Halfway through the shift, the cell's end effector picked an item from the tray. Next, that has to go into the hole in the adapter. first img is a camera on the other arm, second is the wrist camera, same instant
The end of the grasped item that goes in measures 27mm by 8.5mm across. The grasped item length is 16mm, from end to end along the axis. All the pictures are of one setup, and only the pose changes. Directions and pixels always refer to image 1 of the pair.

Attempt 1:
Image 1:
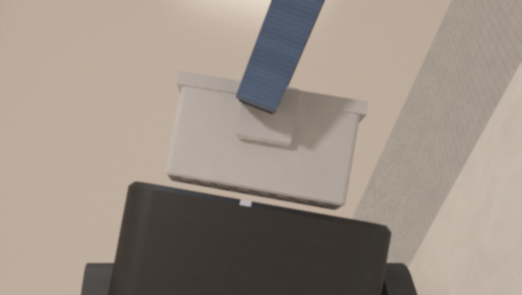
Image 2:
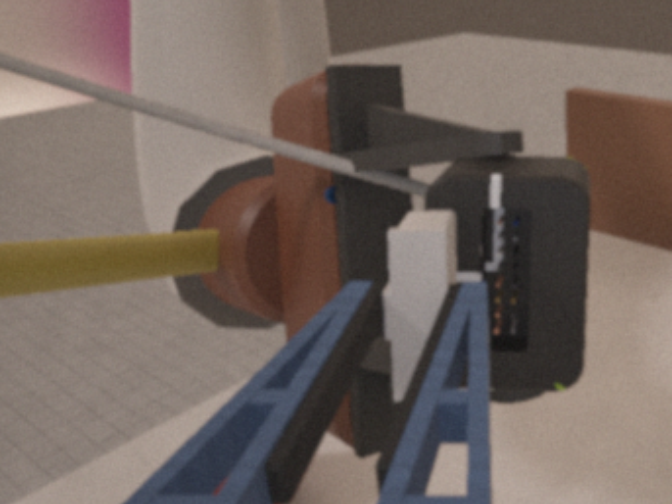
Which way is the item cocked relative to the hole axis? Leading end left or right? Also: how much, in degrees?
0°
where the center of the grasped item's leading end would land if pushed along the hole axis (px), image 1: (251, 201)

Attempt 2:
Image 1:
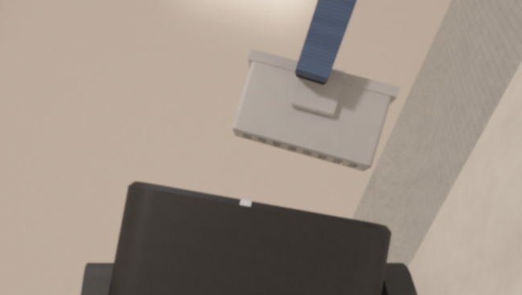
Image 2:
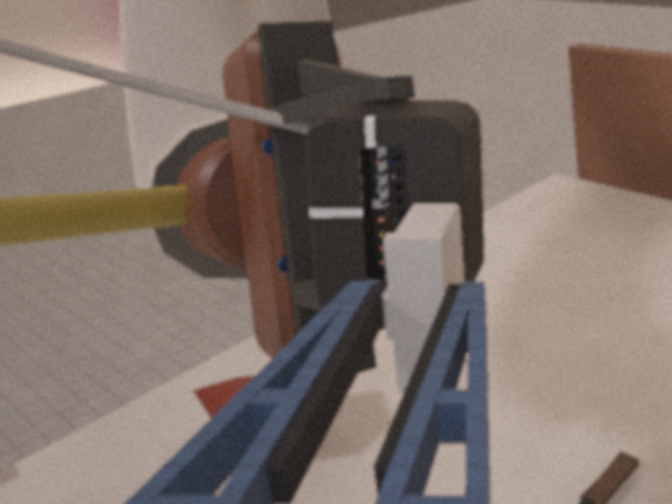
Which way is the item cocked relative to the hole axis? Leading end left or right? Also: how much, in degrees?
left, 6°
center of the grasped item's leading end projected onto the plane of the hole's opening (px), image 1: (288, 213)
